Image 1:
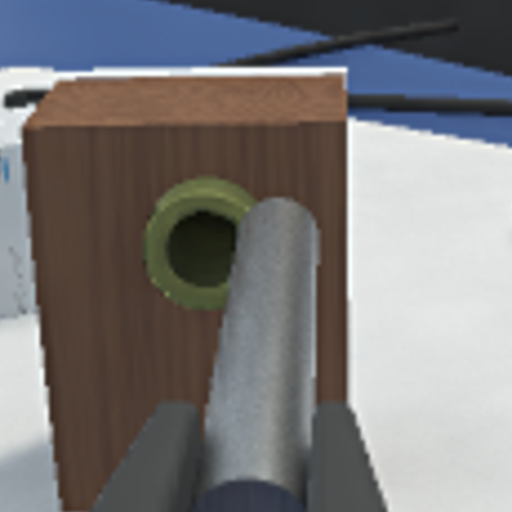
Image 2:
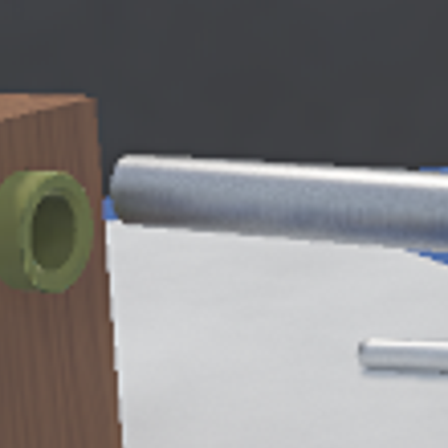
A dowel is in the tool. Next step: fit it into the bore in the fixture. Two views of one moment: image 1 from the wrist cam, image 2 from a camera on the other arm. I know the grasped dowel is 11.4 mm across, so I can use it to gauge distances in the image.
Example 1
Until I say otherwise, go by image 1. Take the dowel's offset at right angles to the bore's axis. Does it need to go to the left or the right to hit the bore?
left

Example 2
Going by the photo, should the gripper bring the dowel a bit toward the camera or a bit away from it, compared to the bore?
A bit away from the camera, 7.1 mm.
